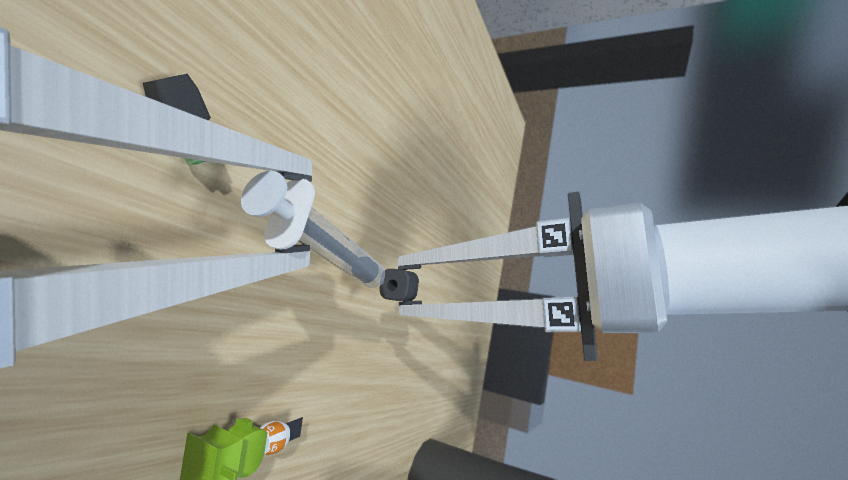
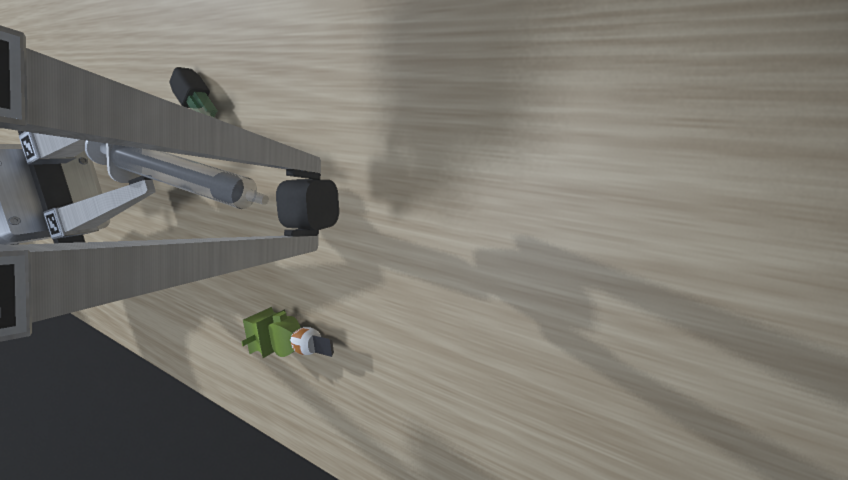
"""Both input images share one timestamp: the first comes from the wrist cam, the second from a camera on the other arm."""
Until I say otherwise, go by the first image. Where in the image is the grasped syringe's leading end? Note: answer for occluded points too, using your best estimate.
(381, 281)
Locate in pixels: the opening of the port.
(392, 285)
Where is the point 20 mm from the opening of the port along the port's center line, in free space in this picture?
(376, 283)
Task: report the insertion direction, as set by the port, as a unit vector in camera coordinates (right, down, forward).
[0.38, 0.16, 0.91]
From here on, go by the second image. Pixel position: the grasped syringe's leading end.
(265, 200)
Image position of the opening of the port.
(293, 204)
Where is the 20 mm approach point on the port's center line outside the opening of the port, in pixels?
(258, 202)
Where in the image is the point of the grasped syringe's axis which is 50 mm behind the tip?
(181, 172)
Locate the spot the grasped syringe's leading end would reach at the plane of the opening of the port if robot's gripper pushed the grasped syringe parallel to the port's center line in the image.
(292, 201)
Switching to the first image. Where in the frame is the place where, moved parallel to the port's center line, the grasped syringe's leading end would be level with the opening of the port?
(393, 283)
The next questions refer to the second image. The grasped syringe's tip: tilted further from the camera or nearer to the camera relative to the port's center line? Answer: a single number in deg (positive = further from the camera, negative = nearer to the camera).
5
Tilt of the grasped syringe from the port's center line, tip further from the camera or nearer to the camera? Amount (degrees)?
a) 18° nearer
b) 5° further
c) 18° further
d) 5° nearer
b
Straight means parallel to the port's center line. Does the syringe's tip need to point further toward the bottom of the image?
No
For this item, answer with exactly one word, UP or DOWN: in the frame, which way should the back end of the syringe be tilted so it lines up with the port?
DOWN
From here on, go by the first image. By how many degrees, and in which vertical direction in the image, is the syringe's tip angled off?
13° down
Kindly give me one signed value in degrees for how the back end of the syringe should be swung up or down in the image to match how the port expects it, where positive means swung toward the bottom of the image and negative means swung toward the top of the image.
+13°
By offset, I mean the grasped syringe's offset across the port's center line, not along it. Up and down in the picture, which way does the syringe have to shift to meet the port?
Down
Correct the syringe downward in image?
Yes
